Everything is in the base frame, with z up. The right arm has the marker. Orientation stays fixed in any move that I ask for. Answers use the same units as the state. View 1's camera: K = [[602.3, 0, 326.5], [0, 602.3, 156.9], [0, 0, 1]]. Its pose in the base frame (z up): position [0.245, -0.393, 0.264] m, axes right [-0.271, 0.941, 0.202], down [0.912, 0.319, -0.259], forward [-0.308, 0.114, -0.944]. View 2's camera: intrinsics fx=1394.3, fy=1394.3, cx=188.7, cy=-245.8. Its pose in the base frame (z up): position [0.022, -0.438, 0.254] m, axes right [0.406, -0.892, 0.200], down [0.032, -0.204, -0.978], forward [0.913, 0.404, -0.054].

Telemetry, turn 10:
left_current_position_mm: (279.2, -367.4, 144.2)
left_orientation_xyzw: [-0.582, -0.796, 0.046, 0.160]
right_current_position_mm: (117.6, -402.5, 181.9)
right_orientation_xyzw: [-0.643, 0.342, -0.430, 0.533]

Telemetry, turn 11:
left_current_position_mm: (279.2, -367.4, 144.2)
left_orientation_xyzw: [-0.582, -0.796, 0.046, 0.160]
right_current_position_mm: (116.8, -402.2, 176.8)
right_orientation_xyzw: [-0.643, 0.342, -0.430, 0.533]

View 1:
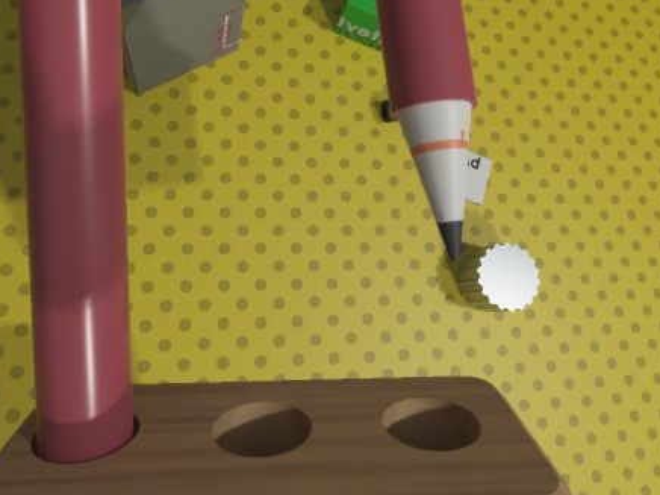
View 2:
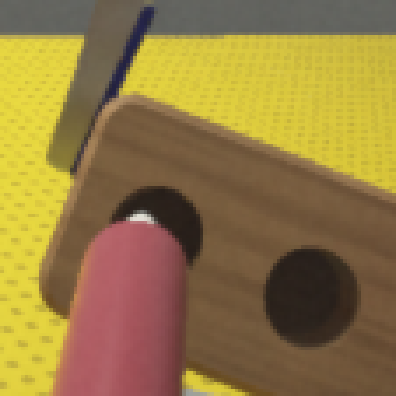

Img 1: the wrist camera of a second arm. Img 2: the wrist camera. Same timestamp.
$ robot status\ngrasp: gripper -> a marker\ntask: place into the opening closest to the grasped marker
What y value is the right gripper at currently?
-402.2 mm
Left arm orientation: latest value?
[-0.582, -0.796, 0.046, 0.160]
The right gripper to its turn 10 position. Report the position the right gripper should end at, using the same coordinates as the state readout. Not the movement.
(117.6, -402.5, 181.9)
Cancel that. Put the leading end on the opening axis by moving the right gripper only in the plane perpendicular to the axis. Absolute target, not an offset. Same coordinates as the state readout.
(116.6, -404.7, 174.0)
